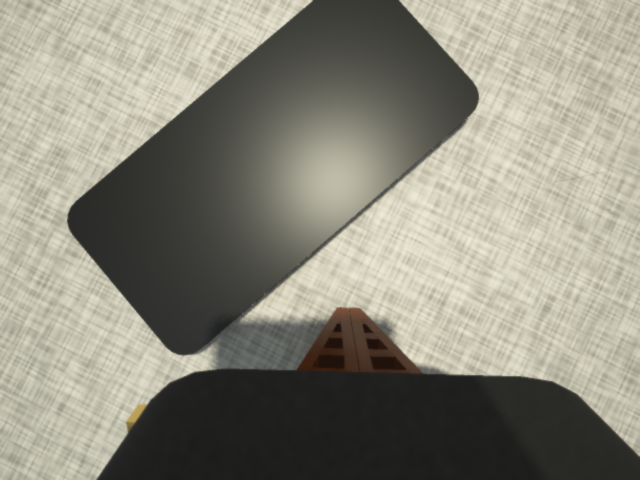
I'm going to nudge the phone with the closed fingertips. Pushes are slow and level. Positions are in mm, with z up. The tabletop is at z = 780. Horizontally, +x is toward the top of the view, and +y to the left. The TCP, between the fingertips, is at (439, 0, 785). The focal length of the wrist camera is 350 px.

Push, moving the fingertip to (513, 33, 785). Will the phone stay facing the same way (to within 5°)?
Yes
